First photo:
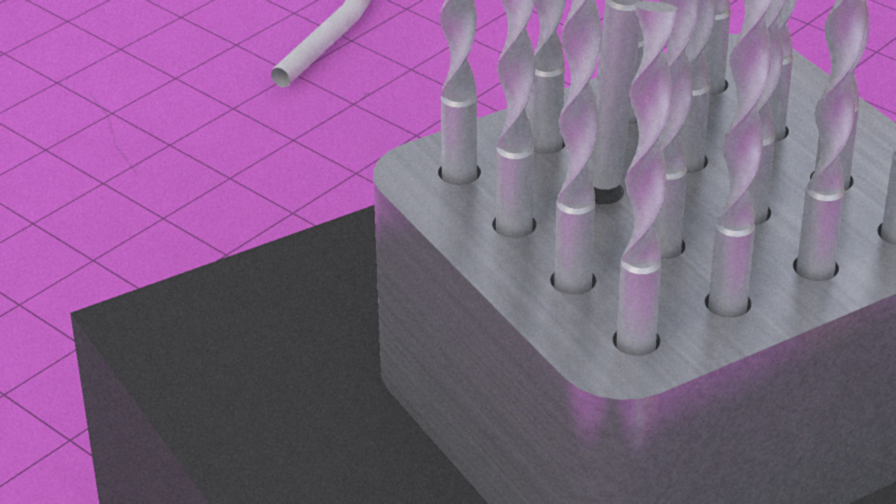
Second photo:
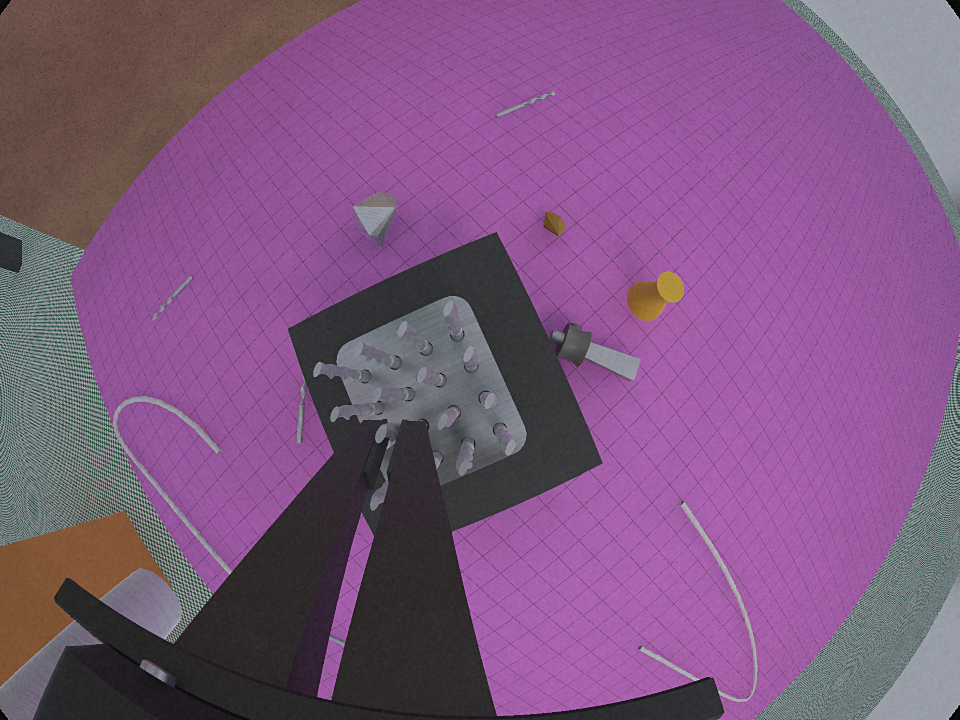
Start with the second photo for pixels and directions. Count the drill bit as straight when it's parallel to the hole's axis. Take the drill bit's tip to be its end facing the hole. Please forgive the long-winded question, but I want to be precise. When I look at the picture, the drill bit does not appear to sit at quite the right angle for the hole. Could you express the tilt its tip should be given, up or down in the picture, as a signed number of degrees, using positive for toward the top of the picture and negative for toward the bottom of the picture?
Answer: +4°
